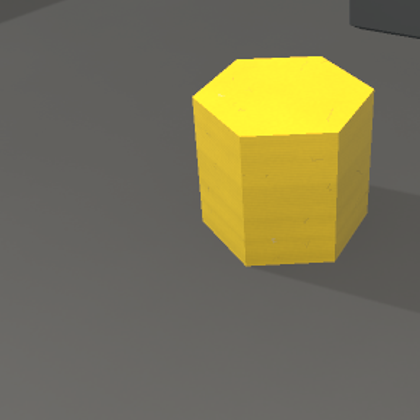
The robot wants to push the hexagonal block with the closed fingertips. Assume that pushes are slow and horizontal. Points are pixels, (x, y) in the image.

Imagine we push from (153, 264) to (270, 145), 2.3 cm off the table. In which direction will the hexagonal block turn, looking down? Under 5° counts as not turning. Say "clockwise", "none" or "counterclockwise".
none
